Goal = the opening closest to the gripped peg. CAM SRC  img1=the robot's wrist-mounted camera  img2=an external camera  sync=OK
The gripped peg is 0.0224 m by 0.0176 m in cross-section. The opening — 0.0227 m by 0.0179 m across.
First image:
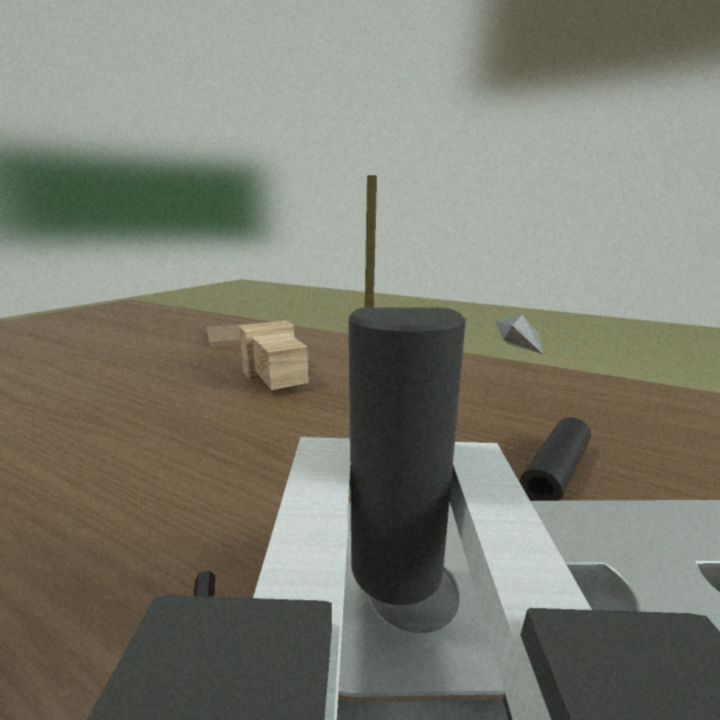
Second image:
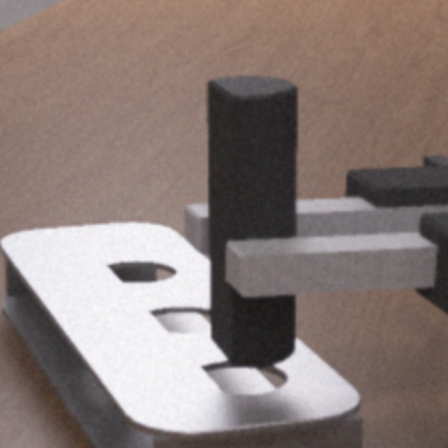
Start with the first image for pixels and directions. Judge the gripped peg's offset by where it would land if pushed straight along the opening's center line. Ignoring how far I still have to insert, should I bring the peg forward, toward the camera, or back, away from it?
I should bring it back.
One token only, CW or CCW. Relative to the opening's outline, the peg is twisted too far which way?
CW
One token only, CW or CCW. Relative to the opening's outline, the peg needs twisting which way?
CCW
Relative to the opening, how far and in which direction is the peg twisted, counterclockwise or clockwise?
It's twisted 2° clockwise.
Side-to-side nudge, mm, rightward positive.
4.3 mm
